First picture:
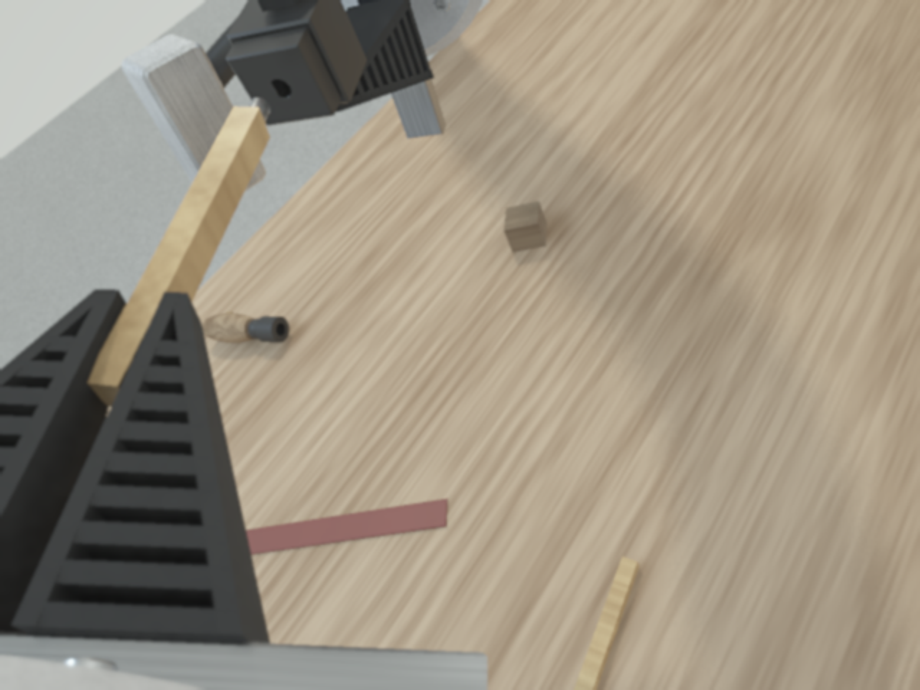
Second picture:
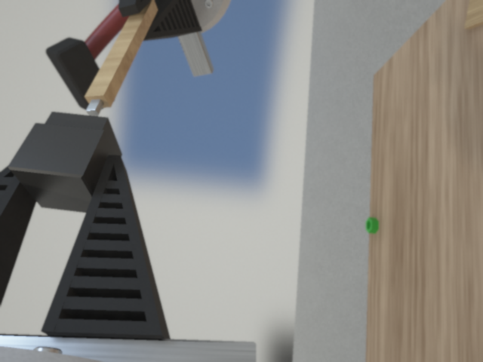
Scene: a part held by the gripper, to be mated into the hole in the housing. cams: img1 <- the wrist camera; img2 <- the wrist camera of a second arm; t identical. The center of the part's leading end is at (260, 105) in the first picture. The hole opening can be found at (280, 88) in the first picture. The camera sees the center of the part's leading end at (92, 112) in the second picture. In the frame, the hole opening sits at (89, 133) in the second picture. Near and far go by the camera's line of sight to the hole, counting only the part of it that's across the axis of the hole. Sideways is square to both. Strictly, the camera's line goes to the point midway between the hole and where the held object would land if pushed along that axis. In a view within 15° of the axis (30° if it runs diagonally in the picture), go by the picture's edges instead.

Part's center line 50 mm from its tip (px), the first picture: (166, 290)
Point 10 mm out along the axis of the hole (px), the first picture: (266, 117)
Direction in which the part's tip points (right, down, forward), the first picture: [0.16, -0.82, 0.55]
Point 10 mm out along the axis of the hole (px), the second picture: (100, 112)
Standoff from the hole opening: 9 mm
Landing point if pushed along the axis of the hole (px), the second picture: (82, 131)
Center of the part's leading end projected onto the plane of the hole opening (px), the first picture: (274, 79)

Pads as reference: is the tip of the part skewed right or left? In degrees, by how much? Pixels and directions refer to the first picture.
Right, 7.1°

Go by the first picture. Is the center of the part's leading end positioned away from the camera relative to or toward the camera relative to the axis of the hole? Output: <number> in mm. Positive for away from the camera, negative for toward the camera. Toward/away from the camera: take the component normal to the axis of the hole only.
-1

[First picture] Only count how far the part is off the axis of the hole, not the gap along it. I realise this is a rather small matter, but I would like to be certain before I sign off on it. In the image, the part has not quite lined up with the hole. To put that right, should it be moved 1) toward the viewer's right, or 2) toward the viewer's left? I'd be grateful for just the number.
1

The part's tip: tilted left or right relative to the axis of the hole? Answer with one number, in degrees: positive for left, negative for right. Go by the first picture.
0.1
